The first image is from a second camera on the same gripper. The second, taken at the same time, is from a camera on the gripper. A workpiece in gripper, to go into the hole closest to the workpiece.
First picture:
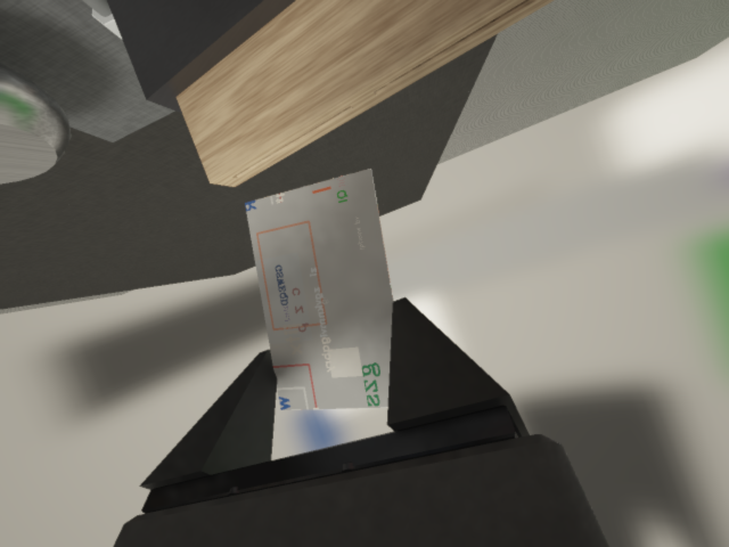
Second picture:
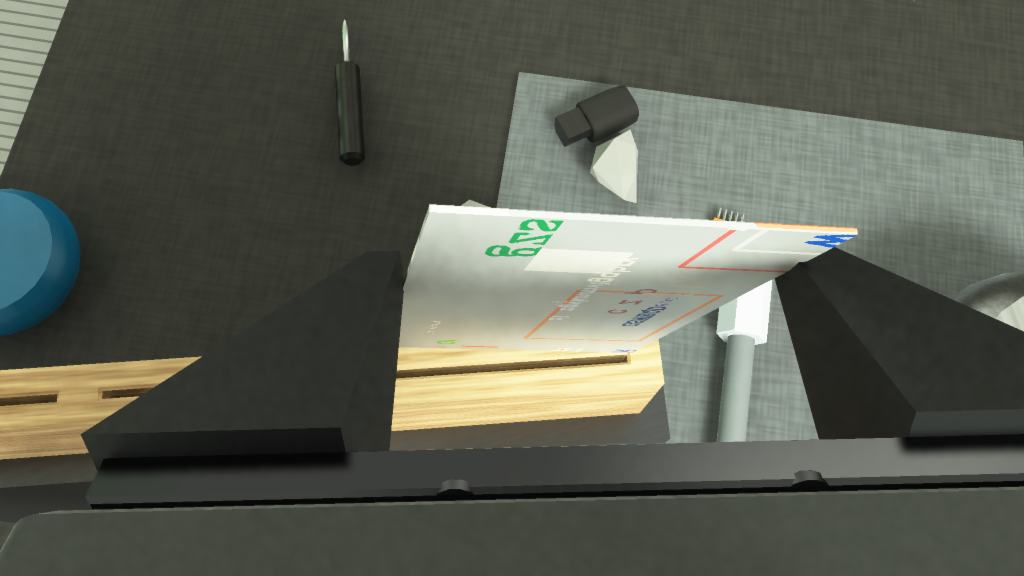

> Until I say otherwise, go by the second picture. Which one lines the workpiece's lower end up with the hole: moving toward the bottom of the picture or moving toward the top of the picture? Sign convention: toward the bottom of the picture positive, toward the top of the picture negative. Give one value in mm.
0

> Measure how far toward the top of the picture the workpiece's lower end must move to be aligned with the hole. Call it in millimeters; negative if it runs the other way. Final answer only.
0

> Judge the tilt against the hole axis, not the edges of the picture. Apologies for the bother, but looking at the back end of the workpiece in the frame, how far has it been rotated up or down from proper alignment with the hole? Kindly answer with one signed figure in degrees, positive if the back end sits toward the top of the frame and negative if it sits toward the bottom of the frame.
-4.4°

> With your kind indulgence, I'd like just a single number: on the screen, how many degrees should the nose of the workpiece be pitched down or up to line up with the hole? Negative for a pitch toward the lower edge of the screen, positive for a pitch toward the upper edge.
-4.4°

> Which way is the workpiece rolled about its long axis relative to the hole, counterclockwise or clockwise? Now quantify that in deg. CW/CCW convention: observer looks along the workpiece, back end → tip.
3.1° clockwise

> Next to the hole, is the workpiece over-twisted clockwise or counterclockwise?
clockwise

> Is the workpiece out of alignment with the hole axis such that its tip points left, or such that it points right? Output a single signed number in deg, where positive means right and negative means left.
-10.4

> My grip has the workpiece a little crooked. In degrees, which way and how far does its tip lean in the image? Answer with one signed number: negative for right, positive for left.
10.4°
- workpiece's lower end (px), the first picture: [303, 186]
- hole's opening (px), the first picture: [288, 145]
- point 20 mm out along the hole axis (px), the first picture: [307, 195]
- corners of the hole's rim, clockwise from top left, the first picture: [235, 176], [348, 108], [350, 109], [238, 176]
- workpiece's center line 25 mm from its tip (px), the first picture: [315, 251]
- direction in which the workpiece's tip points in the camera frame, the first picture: [-0.17, -0.99, -0.01]
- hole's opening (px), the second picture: [509, 365]
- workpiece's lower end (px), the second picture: [510, 347]
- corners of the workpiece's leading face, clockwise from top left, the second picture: [389, 342], [625, 348], [626, 352], [389, 347]
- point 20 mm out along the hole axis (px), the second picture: [510, 342]
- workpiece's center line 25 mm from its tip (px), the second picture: [537, 323]
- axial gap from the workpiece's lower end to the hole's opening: 17 mm
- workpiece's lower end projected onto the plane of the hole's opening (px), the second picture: [509, 366]
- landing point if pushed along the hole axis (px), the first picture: [288, 145]
